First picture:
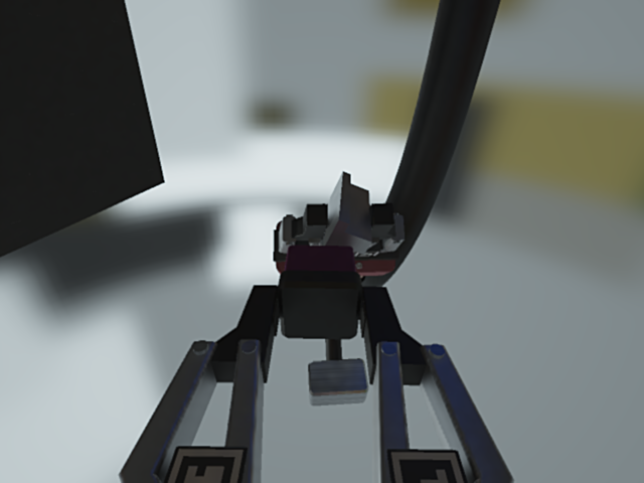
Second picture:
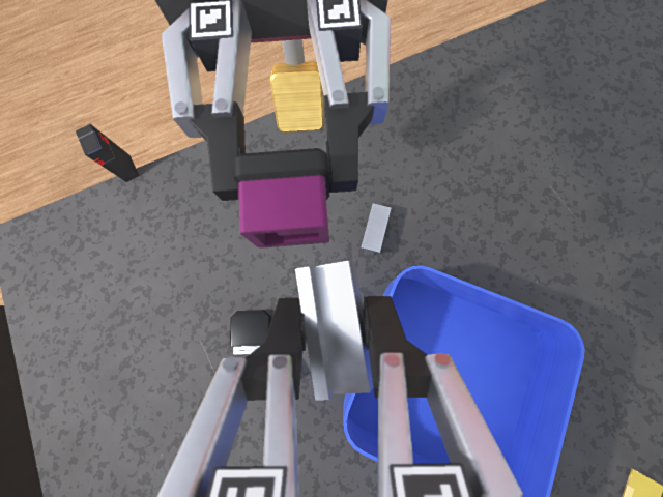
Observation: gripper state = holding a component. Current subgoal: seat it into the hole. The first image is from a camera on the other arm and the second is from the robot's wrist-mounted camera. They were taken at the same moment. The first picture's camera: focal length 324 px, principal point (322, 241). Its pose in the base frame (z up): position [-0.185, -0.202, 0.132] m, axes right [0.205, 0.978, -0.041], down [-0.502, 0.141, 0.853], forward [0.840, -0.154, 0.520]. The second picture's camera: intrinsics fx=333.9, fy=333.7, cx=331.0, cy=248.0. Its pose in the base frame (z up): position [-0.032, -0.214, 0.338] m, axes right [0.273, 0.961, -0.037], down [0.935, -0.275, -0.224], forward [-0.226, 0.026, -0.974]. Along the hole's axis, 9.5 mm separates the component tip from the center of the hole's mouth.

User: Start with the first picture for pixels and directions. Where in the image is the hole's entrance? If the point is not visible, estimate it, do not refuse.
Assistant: (320, 271)

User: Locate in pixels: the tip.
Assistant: (349, 241)

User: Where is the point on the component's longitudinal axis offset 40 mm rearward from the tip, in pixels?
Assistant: (351, 197)

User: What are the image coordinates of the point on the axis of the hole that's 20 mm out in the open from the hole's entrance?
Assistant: (320, 246)

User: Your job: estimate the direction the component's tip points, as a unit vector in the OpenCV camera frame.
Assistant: [-0.09, 0.63, -0.77]

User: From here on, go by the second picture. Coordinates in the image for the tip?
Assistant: (328, 264)

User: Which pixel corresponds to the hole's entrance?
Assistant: (289, 238)

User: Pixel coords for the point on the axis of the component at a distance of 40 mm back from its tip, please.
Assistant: (345, 369)

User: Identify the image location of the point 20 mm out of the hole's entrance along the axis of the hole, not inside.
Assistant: (292, 293)

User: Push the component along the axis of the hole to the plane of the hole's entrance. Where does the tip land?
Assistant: (326, 240)

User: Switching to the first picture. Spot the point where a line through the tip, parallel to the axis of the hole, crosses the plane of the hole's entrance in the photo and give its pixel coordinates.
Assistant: (350, 254)

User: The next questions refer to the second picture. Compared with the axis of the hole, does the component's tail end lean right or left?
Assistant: right

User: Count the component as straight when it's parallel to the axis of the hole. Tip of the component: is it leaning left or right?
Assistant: Left.

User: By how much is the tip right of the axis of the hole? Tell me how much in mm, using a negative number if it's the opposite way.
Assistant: 13.9

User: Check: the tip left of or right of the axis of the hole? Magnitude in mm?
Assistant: right, 13.9 mm

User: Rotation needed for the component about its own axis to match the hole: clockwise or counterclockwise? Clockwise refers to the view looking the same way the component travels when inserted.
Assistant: clockwise

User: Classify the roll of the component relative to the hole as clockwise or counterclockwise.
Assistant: counterclockwise

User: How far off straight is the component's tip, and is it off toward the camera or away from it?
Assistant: 5°, toward the camera

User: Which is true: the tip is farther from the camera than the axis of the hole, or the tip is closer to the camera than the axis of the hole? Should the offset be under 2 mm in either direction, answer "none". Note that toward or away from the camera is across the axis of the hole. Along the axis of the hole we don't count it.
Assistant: farther

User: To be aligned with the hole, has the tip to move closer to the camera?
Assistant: yes

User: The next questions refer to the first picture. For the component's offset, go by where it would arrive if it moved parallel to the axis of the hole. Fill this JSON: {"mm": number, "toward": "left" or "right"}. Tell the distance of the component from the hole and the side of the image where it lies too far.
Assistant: {"mm": 14.0, "toward": "right"}

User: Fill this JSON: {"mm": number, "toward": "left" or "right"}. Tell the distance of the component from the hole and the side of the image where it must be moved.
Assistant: {"mm": 14.0, "toward": "left"}

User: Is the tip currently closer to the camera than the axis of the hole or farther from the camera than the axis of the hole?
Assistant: closer

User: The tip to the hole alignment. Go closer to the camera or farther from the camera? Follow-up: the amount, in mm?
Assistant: farther, 9.0 mm
